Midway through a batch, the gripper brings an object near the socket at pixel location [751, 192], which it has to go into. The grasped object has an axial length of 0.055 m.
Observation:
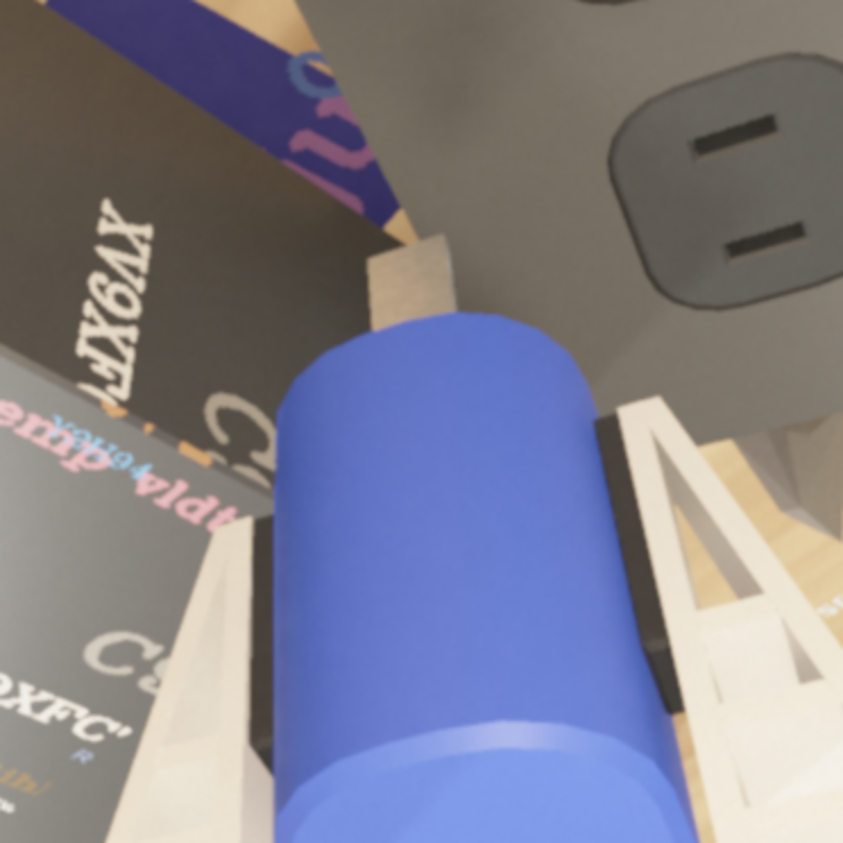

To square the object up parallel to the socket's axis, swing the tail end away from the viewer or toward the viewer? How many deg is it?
6° away

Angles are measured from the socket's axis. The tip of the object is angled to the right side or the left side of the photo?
It is angled to the left side.

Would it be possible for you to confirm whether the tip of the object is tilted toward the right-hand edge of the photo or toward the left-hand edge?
It is tilted toward the left-hand edge.

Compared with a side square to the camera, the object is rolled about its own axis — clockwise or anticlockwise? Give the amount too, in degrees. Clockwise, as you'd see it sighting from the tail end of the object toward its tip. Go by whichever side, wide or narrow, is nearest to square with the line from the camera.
13° anticlockwise

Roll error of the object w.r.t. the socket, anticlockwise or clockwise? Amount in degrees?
3° clockwise

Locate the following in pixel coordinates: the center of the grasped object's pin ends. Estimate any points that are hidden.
(433, 309)

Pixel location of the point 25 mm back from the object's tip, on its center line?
(457, 524)

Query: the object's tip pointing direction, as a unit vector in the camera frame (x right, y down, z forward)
[0.00, -0.72, 0.70]

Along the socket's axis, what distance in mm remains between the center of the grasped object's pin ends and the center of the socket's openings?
15.3 mm

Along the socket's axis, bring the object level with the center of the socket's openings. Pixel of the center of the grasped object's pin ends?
(431, 188)
